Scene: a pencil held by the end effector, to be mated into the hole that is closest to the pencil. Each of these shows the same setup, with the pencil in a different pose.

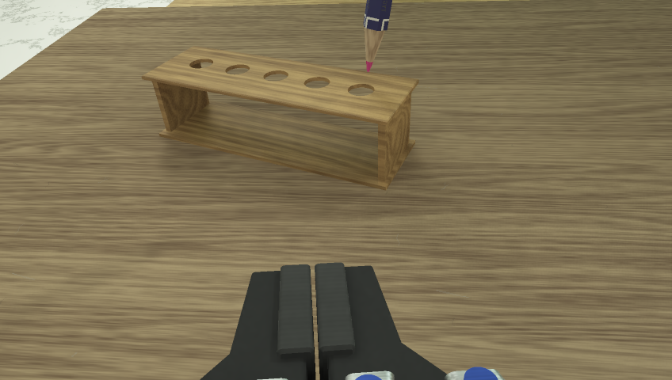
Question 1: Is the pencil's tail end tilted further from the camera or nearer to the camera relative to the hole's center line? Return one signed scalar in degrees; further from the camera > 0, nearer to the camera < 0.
6
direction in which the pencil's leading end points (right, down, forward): [-0.12, 0.84, 0.53]

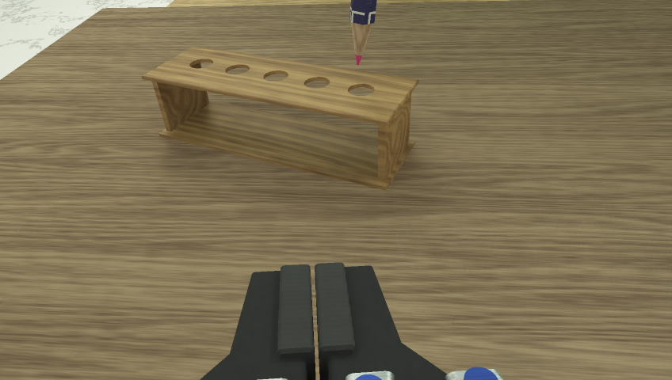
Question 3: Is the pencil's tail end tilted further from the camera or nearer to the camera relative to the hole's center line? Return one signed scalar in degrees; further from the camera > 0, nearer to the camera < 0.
0
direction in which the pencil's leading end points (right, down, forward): [-0.06, 0.79, 0.61]

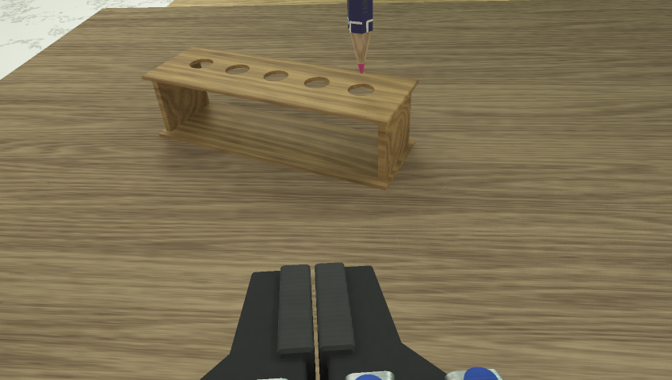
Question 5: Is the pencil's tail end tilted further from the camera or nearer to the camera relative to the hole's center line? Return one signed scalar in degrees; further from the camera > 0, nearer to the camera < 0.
-1
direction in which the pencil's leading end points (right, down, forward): [0.06, 0.79, 0.62]

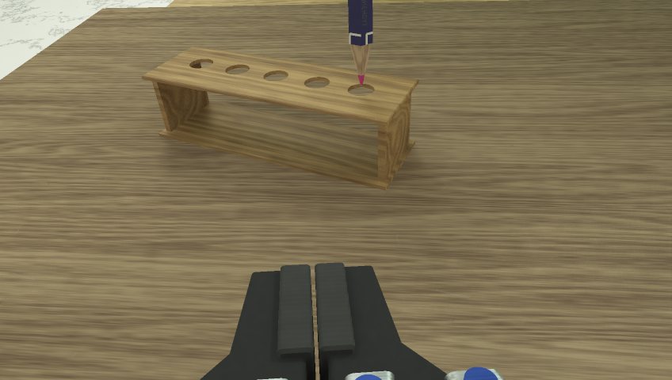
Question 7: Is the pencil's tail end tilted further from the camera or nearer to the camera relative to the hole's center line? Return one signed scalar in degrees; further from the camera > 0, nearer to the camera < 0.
0
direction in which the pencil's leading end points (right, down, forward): [0.05, 0.79, 0.61]
